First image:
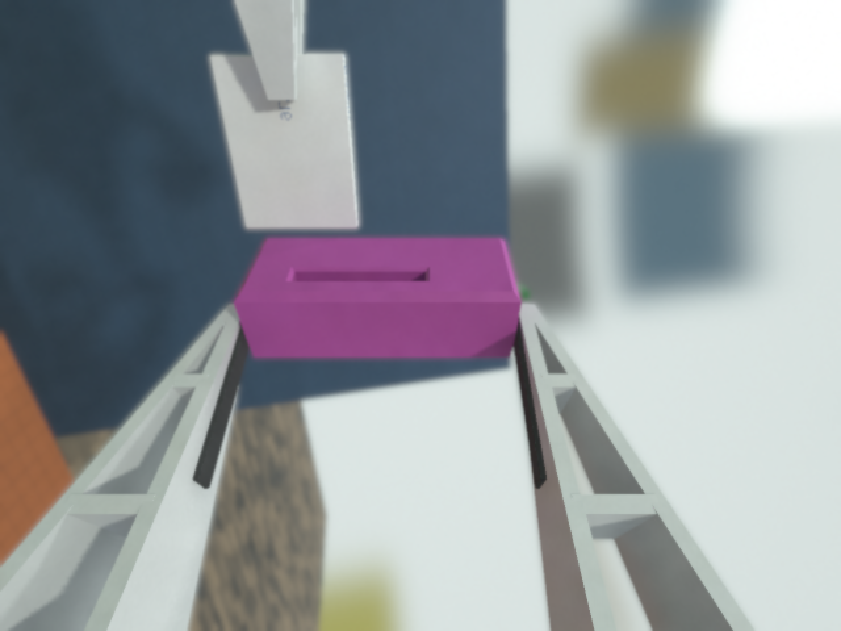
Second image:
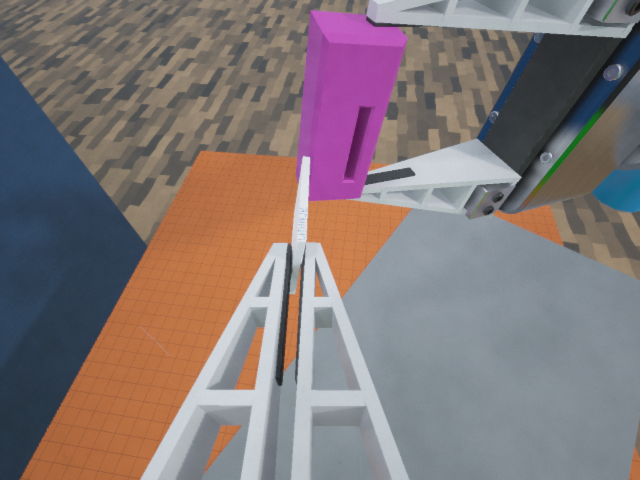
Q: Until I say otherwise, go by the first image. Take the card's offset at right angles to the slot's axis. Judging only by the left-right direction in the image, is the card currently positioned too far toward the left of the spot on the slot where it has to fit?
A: Yes

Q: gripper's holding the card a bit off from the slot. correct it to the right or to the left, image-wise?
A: to the right

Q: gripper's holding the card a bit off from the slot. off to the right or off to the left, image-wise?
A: to the left

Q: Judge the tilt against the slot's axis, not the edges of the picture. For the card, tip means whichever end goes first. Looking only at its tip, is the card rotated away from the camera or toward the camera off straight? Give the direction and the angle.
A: Toward the camera, 12°

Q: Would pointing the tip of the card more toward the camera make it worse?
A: Yes

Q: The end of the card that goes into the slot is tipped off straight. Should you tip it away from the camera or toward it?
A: away

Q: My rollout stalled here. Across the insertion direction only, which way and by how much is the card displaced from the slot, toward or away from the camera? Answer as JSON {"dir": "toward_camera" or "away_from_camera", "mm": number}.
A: {"dir": "away_from_camera", "mm": 18.6}

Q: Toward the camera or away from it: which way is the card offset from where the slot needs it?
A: Away

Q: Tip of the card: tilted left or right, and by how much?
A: Left by 2°

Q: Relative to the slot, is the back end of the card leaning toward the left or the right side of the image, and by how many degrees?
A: Toward the right side, 2 degrees
